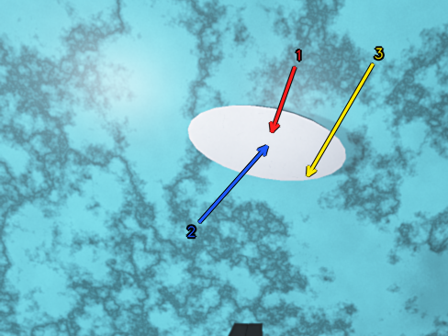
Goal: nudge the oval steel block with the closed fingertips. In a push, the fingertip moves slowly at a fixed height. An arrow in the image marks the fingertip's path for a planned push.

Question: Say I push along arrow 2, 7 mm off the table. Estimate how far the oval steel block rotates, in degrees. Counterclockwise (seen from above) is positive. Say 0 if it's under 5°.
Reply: 0
